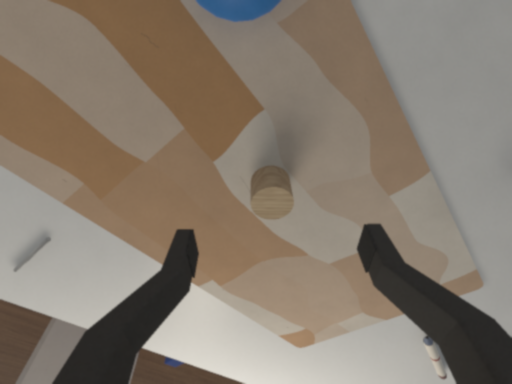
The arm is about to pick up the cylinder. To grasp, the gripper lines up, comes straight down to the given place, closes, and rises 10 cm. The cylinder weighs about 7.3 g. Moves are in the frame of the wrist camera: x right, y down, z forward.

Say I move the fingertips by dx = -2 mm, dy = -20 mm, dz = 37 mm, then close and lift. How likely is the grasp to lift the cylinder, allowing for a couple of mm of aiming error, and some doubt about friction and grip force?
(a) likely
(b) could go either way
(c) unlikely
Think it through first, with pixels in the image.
Open fingertips: (205, 198) and (333, 194)
Their height above the table: 19 mm
Way in: clear.
The fingers overlap it by 4 mm from their tips.
Width at the pads: 25 mm
Once gripped, the pads press on it head-on.
Weight: about 7.3 g
Center of mass: (271, 192), 3 mm horizontally from the middle of where it's gripped
The pads can hold that.
Answer: a
